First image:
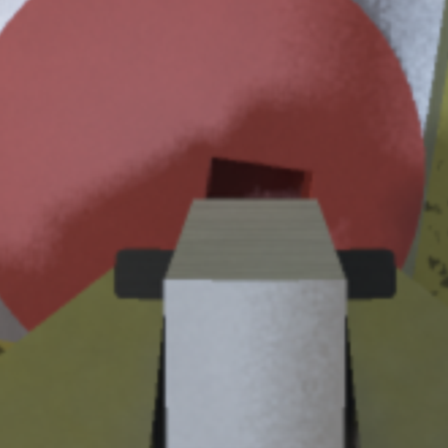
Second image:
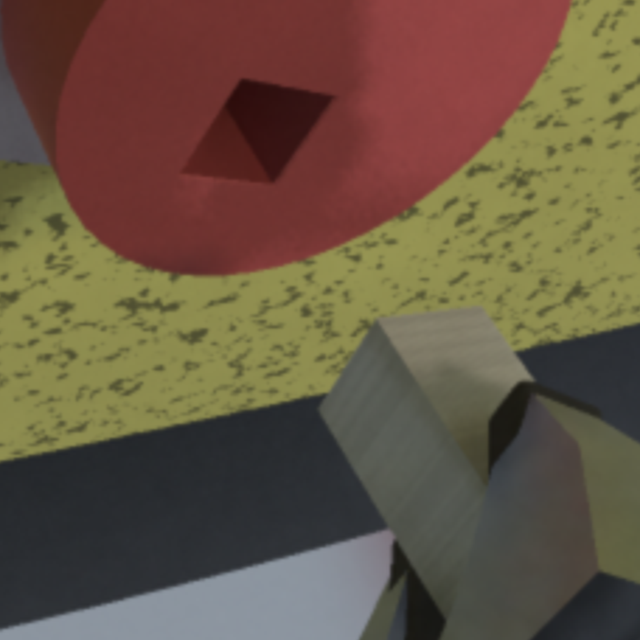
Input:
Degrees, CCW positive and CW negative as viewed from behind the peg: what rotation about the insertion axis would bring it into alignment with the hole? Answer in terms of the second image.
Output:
-9°

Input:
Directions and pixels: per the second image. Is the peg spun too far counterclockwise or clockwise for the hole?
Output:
Counterclockwise

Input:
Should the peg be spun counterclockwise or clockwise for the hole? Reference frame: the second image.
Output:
Clockwise
